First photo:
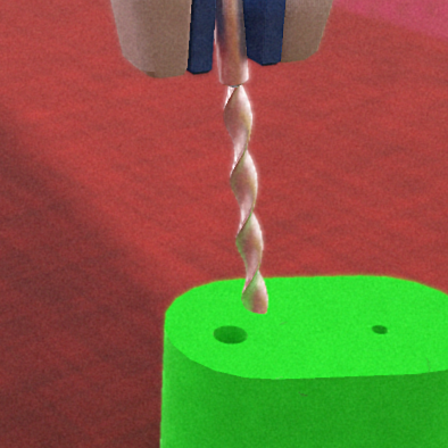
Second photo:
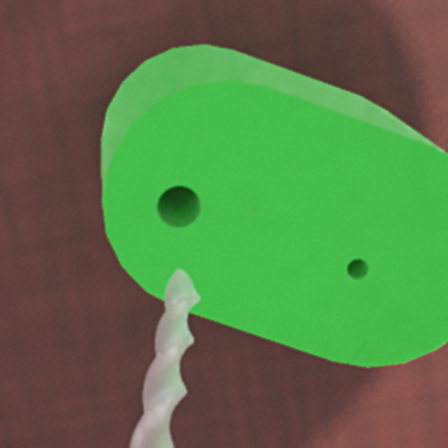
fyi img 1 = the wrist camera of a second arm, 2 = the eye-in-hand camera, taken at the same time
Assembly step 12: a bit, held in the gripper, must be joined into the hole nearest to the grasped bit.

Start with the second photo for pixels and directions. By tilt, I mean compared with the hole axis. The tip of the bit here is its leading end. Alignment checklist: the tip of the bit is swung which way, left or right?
right

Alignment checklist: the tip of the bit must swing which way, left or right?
left

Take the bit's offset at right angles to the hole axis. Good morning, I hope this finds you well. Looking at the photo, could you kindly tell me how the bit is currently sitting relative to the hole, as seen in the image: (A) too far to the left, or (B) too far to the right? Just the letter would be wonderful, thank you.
A

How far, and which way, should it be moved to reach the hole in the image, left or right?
1.2 mm right

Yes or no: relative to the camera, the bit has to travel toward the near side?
Yes

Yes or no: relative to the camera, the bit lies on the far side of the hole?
Yes

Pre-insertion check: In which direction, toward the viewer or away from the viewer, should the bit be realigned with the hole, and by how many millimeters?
Toward the viewer, 5.1 mm
